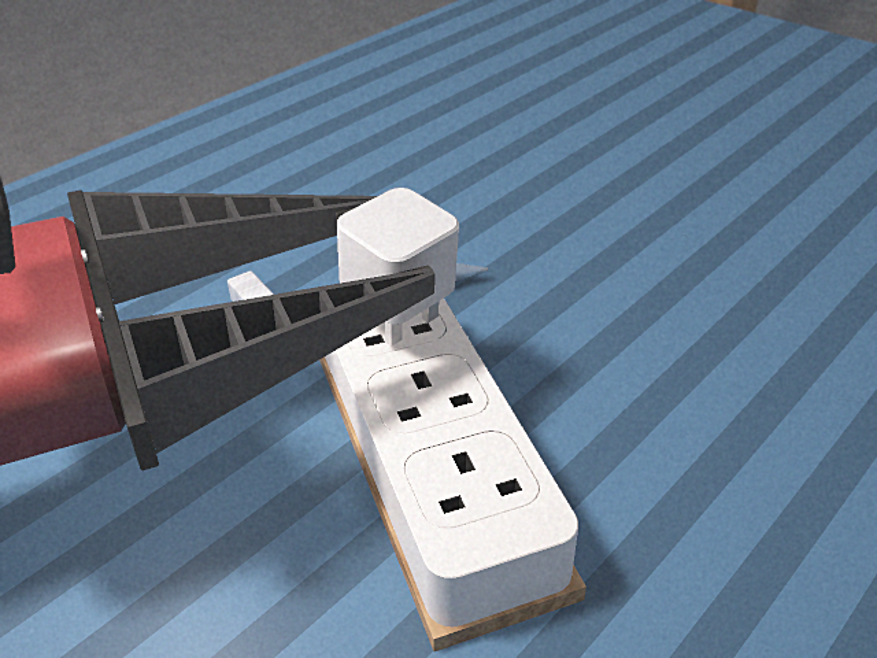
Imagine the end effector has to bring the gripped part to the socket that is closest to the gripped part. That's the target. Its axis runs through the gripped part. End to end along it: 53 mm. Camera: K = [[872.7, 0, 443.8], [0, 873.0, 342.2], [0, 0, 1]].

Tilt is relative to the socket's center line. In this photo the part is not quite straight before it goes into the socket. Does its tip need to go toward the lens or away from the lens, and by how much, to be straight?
Toward the lens, 4°
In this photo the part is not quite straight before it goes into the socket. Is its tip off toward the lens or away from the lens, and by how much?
Away from the lens, 4°
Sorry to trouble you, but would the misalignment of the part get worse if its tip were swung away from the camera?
Yes
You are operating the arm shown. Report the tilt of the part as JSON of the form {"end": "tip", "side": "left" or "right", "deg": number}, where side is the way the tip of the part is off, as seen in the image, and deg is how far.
{"end": "tip", "side": "left", "deg": 3}
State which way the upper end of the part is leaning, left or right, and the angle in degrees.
Right, 3 degrees
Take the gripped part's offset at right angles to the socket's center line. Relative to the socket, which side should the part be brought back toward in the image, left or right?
Left
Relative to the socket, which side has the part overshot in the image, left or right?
Right
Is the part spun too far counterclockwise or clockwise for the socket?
Counterclockwise
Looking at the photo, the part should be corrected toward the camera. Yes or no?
No
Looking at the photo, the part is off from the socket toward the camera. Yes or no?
Yes
